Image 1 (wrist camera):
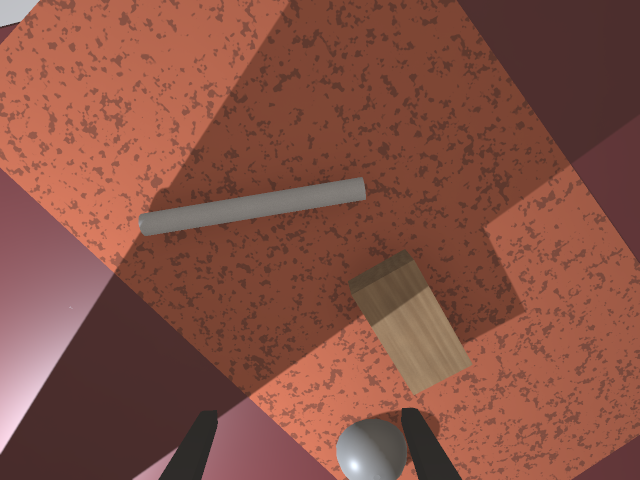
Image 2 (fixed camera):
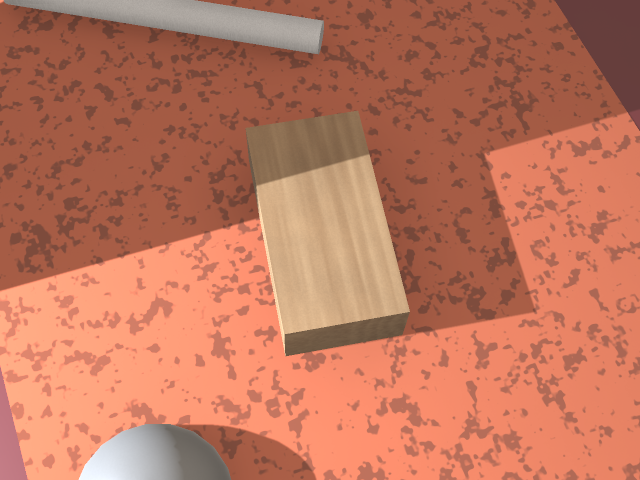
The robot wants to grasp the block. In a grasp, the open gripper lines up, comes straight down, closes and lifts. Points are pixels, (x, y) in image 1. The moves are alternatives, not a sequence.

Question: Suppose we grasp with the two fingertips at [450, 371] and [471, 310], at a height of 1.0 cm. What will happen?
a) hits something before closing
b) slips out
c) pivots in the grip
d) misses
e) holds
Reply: b

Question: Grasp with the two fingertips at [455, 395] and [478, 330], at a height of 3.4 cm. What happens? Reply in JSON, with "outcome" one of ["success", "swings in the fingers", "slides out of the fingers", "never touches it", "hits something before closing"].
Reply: {"outcome": "never touches it"}
